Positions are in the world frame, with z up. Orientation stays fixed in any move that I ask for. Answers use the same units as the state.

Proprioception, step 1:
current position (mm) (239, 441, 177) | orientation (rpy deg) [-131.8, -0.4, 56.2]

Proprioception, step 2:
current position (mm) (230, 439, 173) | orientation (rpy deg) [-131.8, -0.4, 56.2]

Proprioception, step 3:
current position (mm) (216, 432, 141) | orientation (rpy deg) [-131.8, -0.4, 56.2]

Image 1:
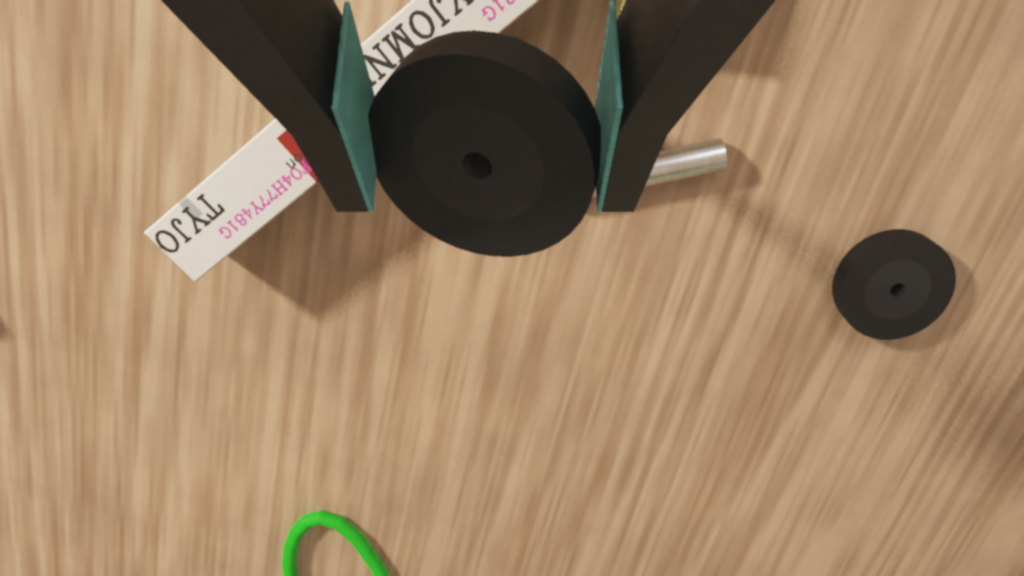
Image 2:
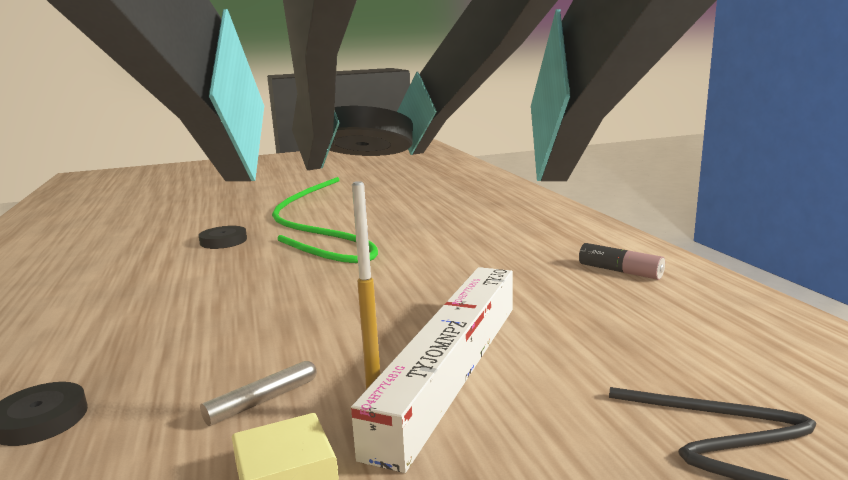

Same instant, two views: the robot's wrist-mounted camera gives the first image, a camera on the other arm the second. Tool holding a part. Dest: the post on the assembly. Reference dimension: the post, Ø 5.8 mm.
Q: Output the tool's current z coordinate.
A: 141 mm
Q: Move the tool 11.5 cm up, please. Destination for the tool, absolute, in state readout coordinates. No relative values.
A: (216, 432, 256)
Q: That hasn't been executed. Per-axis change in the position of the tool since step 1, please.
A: (-23, -9, -36)
